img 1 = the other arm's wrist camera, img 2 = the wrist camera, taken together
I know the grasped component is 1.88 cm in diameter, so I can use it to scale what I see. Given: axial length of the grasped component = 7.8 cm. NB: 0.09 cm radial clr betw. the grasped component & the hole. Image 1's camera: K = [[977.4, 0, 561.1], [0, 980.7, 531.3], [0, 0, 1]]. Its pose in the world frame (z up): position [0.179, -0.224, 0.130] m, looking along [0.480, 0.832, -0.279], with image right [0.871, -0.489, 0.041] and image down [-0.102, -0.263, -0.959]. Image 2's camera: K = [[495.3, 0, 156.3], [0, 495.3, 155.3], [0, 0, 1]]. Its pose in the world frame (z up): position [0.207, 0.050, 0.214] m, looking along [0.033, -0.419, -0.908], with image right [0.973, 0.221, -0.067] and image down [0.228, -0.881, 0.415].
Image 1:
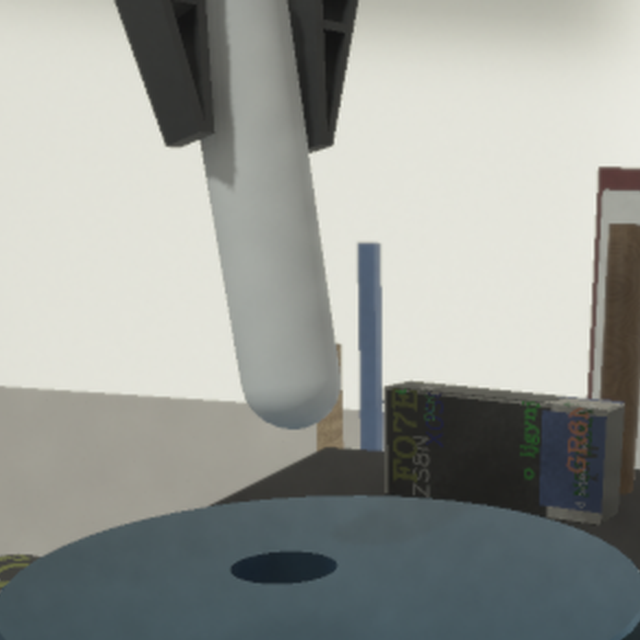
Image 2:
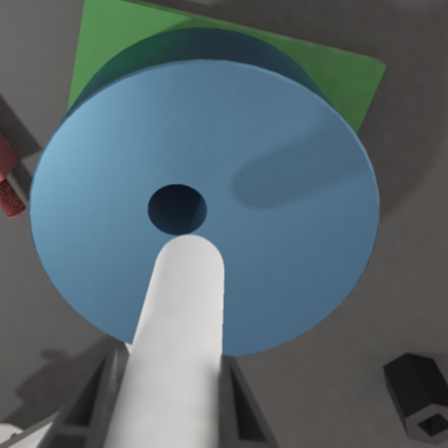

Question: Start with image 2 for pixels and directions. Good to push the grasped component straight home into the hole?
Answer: Not yet. Tilt the grasped component's rear end 5° right and 6° away from the camera, pivoting on its tip. Move the grasped component 5.1 mm left and 2.1 mm away from the camera. Then push it straight in.
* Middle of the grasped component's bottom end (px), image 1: [298, 427]
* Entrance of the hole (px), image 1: [284, 567]
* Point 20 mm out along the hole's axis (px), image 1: [280, 468]
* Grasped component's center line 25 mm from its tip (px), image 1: [278, 297]
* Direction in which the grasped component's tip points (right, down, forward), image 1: [0.08, 0.96, 0.26]
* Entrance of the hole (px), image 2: [177, 210]
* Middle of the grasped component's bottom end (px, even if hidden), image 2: [192, 252]
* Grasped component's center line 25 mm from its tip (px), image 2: [184, 303]
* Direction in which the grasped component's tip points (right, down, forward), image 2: [0.15, -0.32, 0.94]
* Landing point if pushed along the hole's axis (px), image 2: [192, 205]
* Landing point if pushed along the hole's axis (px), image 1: [303, 559]

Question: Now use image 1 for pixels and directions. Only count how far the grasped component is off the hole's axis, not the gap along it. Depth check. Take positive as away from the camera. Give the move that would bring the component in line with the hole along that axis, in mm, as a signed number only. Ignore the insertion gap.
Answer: -4.1

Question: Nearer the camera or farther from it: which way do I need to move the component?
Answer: Nearer the camera.

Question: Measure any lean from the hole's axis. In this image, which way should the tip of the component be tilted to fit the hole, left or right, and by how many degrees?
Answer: Left, 7 degrees

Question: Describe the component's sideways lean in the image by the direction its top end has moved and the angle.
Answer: Left, 7°

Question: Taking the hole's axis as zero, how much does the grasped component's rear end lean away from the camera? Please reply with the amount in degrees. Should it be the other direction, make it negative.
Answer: 3

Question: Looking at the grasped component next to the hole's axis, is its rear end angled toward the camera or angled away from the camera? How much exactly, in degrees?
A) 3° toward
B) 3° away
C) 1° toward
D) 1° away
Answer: B
